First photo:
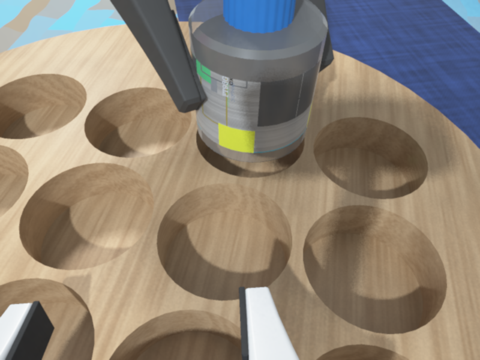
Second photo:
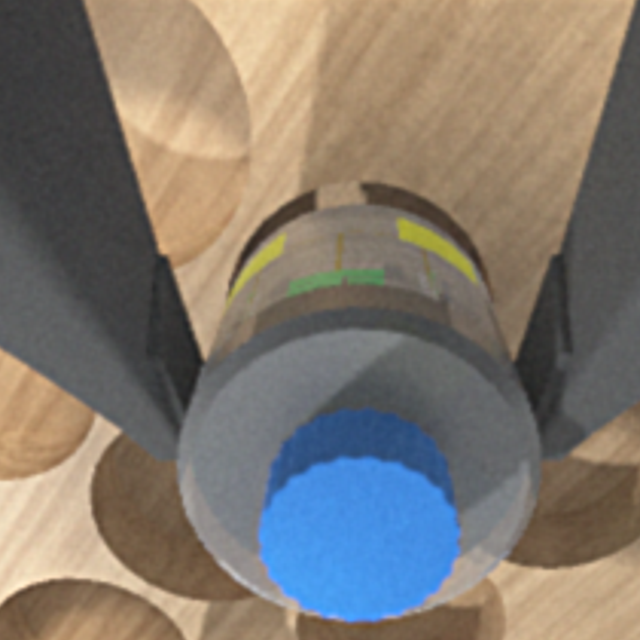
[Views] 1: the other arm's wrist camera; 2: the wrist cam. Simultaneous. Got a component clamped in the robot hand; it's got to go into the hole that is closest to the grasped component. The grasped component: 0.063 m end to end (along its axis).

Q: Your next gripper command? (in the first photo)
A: It's lined up and straight, so guide it straight in.

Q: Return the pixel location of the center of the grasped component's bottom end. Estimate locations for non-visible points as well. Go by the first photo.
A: (251, 125)

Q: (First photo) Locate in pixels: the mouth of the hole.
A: (250, 136)

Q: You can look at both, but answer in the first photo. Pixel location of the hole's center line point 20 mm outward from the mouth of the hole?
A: (252, 101)

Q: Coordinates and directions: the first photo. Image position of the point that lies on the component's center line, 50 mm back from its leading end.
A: (258, 16)

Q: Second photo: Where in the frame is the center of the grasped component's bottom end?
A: (359, 339)

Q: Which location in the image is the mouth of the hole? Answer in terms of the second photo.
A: (359, 322)

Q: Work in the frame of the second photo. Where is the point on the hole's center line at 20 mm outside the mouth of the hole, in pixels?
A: (359, 366)

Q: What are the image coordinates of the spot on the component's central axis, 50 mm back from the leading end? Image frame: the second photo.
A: (359, 487)

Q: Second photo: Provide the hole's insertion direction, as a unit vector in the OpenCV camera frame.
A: [0.00, -0.57, 0.82]

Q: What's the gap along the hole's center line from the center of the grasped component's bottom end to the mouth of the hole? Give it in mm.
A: 7.1 mm

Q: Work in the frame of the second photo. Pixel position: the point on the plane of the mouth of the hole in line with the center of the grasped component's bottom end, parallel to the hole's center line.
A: (359, 325)

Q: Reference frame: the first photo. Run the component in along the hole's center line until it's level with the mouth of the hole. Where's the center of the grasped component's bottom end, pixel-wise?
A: (250, 137)
